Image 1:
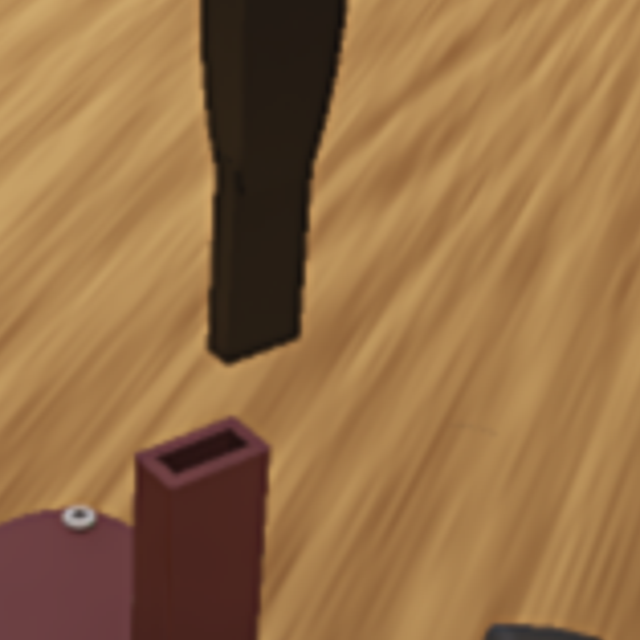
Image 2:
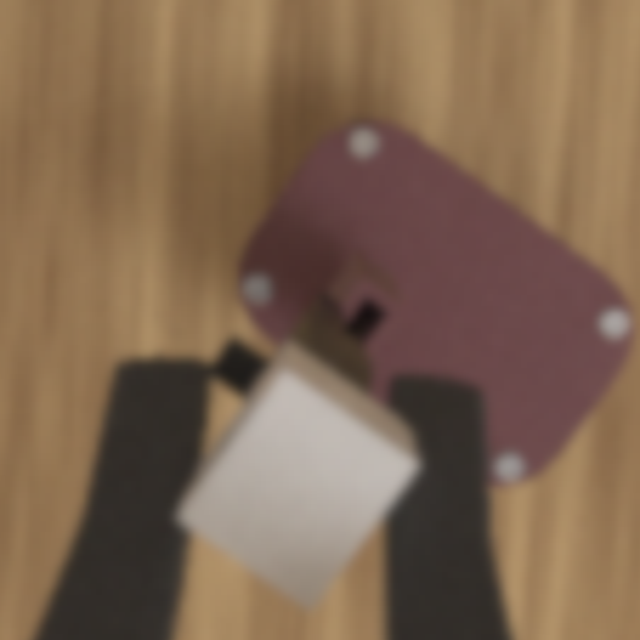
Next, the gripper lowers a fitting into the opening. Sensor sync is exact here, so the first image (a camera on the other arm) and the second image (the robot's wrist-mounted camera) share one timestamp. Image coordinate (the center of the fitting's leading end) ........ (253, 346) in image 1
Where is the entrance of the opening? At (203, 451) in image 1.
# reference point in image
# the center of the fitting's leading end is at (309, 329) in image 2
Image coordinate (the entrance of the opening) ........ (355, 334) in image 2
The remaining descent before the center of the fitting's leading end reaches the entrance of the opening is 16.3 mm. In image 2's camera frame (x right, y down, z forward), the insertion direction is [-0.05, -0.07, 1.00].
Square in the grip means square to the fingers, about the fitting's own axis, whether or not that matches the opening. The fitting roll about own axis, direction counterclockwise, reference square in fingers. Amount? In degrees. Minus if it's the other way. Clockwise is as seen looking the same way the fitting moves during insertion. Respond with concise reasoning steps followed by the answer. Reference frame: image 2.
Across its tip, its midline runs from (299, 321) to (320, 336)
Square in the fingers, that would run from (296, 328) to (322, 330)
So it's rolled about 31° clockwise
Answer: -31

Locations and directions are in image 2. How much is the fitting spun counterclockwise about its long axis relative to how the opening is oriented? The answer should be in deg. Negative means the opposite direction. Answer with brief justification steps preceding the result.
Across its tip, its midline runs from (299, 321) to (320, 336)
Matched to the opening, that would run from (299, 321) to (320, 336)
So it's rolled about 0°
Answer: 0

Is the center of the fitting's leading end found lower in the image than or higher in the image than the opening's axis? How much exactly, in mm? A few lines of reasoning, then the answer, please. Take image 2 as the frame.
Tip at (309, 329), opening at (355, 334)
Gap along the axis ≈ 16.3 mm
Pushed straight in, it lands at (311, 310)
Its miss has a component of 23.9 px up in the image
Scale that way ≈ 7.83 px/mm
Offset = 23.9 / 7.83 = 3.1 mm
Answer: 3.1 mm higher
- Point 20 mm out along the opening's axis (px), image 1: (210, 286)
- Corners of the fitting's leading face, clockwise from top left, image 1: (208, 352), (279, 326), (298, 340), (226, 367)
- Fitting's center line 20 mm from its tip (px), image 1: (264, 163)
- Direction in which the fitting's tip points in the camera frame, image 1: [-0.03, 0.82, 0.57]
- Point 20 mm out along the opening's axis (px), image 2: (358, 360)
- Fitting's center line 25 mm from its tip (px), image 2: (307, 365)
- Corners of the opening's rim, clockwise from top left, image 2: (365, 295), (389, 312), (345, 373), (321, 356)
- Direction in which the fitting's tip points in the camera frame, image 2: [-0.05, -0.07, 1.00]
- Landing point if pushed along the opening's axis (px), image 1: (245, 479)
